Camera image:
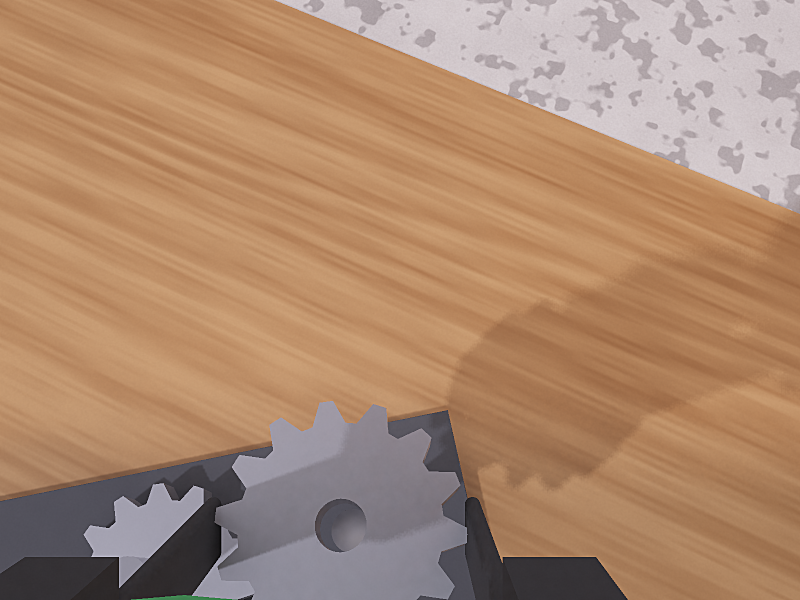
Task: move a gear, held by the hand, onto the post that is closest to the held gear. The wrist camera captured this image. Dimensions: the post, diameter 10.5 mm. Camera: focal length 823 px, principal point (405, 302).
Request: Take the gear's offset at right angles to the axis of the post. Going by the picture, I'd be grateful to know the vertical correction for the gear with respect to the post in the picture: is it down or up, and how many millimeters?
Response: Up, 0.7 mm
